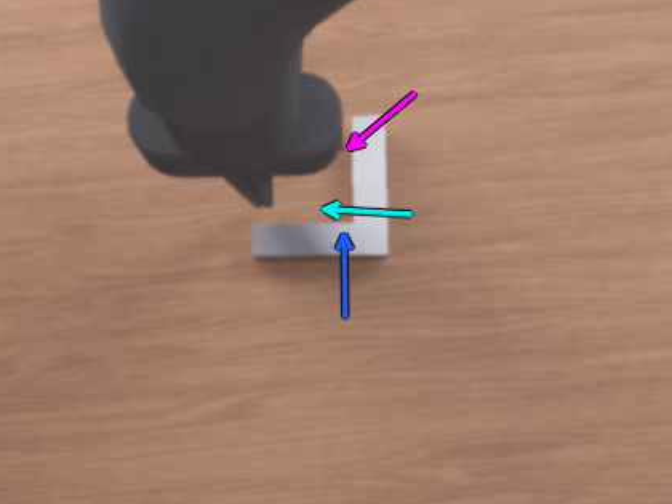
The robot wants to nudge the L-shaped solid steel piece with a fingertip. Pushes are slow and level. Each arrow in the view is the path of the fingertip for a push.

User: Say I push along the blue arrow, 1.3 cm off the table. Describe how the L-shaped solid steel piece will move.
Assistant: It slides along with almost no turn.
